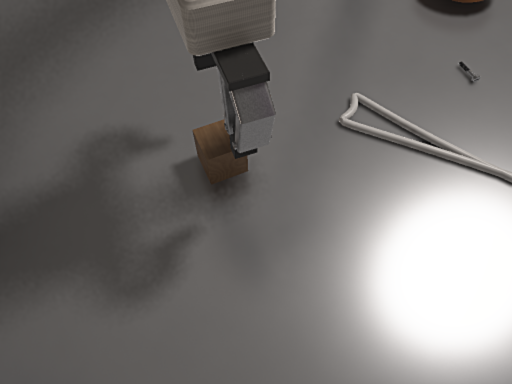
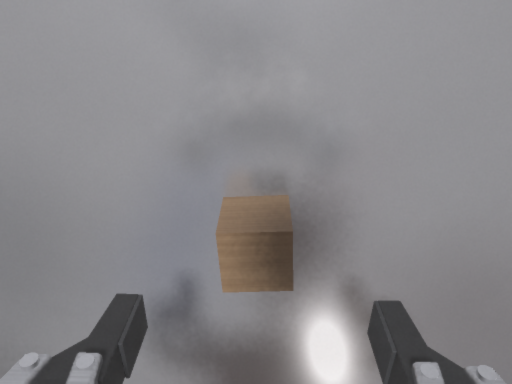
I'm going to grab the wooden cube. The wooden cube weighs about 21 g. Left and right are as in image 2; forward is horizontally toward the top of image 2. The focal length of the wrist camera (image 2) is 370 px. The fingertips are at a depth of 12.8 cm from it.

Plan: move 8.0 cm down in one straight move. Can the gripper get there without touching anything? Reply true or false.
false
